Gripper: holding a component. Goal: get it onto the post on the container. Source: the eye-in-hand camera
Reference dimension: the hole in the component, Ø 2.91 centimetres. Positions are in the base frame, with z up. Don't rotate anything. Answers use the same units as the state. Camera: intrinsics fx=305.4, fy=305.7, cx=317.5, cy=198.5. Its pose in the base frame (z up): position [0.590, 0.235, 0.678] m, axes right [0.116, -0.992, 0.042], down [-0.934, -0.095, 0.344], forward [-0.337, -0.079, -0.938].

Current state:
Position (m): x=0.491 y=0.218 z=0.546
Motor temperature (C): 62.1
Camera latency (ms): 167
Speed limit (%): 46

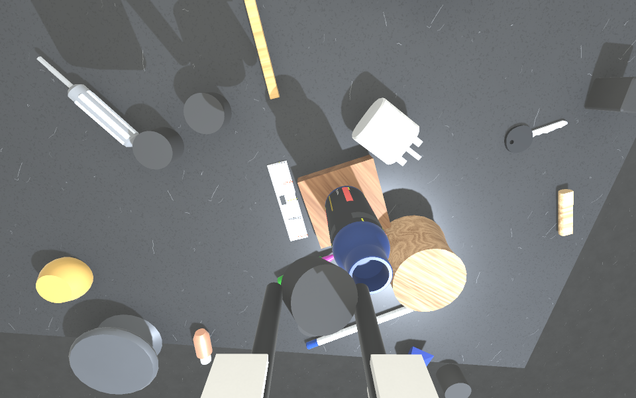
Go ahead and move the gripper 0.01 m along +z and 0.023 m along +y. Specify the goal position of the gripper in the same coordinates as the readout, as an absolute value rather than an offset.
x=0.491 y=0.241 z=0.556
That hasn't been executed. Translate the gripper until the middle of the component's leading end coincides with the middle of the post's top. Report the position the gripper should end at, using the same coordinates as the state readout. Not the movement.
x=0.490 y=0.181 z=0.531
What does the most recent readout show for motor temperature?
62.1 C
